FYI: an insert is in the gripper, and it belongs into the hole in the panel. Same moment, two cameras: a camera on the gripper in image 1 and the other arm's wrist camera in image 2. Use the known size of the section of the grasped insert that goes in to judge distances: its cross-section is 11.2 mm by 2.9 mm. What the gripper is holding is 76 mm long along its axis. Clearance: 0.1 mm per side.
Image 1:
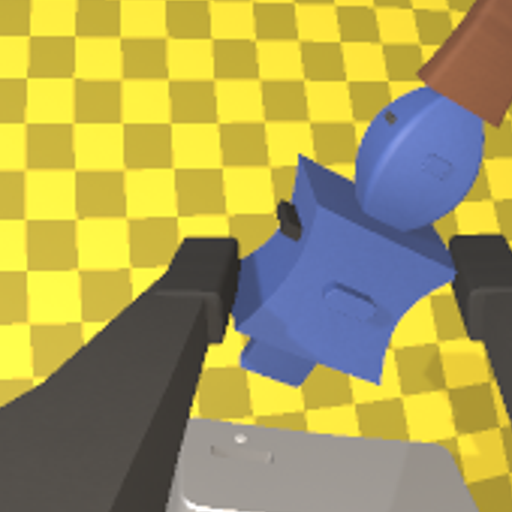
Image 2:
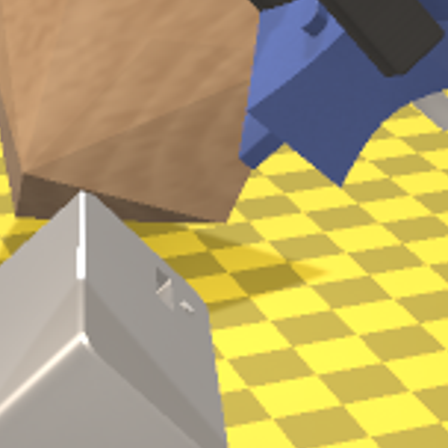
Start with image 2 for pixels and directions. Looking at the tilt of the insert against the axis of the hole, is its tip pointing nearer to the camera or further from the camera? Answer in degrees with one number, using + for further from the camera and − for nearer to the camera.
18
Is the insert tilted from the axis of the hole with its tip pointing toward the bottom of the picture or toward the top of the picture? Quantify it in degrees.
Up, 1°
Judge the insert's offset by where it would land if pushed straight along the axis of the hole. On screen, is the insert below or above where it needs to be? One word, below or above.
above
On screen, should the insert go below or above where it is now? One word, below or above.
below
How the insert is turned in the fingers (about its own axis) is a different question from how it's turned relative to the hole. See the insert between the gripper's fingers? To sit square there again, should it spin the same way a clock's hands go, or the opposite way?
It should spin the same way as a clock's hands, by 13°.
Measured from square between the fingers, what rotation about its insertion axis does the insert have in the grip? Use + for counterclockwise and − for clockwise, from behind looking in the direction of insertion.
13°
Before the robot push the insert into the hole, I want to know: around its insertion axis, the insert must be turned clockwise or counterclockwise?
Clockwise
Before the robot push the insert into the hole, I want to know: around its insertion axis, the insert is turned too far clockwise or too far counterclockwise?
Too far counterclockwise
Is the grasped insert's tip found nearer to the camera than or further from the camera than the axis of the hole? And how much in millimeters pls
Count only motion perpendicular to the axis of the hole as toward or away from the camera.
Nearer, 1.8 mm
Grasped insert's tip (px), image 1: (268, 373)
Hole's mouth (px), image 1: (242, 454)
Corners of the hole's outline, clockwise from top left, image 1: (210, 444), (272, 452), (273, 463), (211, 455)
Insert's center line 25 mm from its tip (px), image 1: (351, 254)
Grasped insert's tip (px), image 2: (249, 142)
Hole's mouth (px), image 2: (164, 288)
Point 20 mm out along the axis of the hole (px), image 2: (268, 194)
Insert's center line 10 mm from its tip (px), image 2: (298, 99)
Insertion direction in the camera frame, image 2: [-0.74, 0.65, 0.16]
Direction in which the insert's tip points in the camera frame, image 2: [-0.71, 0.54, 0.45]
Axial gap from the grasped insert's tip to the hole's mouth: 23.2 mm
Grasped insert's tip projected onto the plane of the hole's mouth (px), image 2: (128, 253)
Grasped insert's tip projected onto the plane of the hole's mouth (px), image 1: (242, 479)
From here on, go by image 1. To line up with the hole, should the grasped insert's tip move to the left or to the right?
Left
